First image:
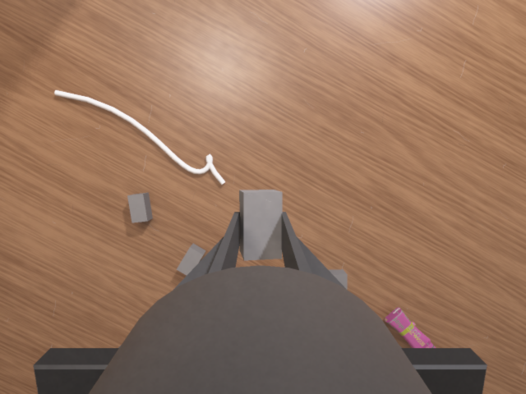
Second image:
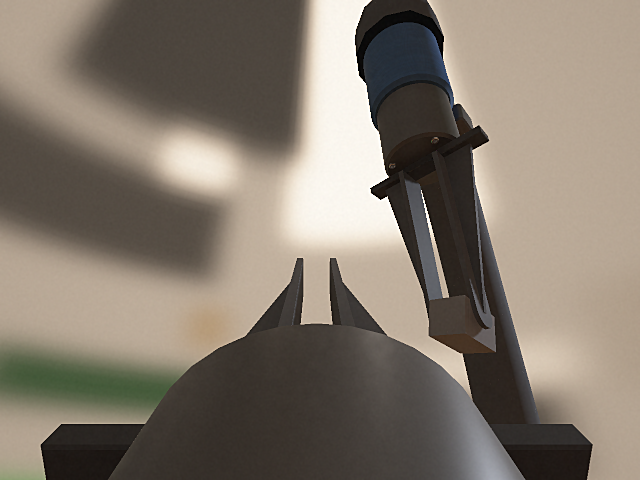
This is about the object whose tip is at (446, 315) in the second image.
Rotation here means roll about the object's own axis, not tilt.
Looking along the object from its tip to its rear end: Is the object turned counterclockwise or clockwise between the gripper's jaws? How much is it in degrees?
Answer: 10° clockwise
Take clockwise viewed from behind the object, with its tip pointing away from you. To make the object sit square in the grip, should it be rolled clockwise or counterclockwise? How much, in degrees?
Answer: 10° clockwise
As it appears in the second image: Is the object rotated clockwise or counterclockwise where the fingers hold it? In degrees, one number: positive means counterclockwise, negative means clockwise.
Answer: -10
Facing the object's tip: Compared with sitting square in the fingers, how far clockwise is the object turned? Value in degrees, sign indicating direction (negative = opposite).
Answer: +10
